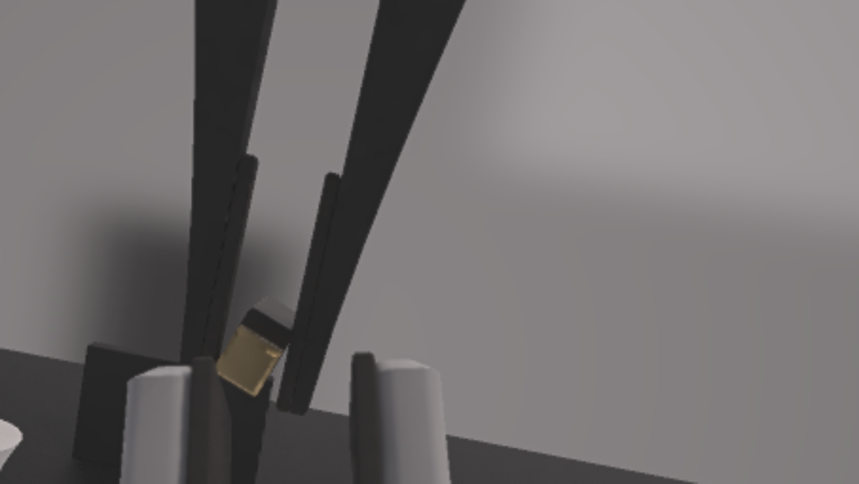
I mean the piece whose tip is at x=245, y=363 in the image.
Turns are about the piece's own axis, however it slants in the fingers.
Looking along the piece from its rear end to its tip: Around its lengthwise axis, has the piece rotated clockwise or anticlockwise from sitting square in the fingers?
anticlockwise
